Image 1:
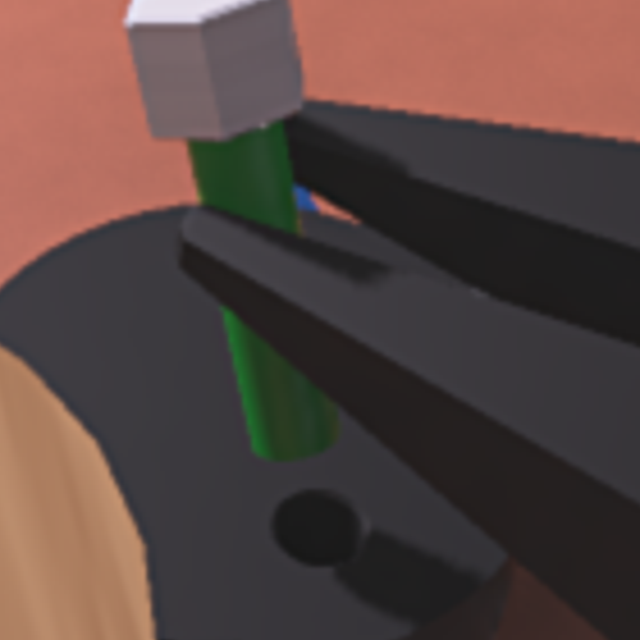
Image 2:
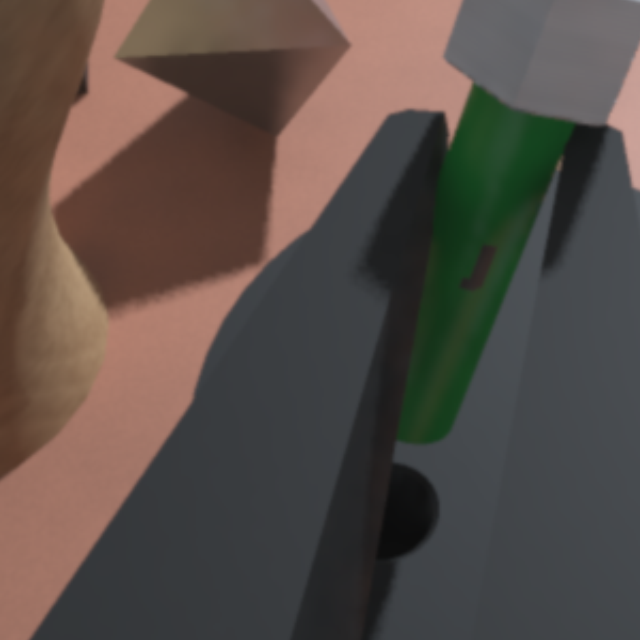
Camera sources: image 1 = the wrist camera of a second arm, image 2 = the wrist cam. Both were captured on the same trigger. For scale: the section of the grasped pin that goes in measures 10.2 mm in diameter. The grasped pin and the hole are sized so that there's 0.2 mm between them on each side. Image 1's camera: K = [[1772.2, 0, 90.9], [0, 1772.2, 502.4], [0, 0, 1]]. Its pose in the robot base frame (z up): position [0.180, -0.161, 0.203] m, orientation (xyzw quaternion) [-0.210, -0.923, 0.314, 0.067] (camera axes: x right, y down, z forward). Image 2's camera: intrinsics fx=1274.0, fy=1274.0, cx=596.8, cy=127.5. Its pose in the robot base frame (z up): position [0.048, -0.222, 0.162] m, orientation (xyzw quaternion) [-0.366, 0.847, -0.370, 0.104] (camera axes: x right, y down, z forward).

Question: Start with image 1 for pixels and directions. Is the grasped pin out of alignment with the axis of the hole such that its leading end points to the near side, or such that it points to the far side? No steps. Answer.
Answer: near side

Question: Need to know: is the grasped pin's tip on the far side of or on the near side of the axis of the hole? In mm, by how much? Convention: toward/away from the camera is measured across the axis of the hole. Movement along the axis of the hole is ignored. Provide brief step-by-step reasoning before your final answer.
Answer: Image 1: leading end at x=296, y=437, hole at x=320, y=528
Image 2: leading end at x=406, y=410, hole at x=384, y=511
Let g be the gap along the axis, d the offset away from image 1's camera, and s the offset to the right in image 1
s ≈ -4.2 mm
In image 1 it looks 9.7 mm out along the axis: 0.6 g + 0.8 d + 0.01 s = 9.7
In image 2 it looks 2.7 mm across the axis (right is positive): 1.0 d = 2.7
Solving: g = 12.6 mm, d = 2.7 mm
Answer: far side, 2.7 mm
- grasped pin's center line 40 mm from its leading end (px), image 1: x=227, y=103
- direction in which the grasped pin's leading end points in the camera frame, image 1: [0.23, 0.84, 0.49]
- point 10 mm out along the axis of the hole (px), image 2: x=382, y=462
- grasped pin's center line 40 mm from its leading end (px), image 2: x=536, y=70
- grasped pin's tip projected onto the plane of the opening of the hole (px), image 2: x=407, y=473
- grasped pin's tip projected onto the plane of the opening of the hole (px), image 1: x=288, y=505

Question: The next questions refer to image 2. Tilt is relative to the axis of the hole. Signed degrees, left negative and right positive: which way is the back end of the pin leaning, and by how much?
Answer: +18°

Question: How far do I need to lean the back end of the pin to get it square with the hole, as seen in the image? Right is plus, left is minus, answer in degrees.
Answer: -18°

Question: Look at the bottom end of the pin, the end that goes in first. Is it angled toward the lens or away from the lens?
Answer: toward
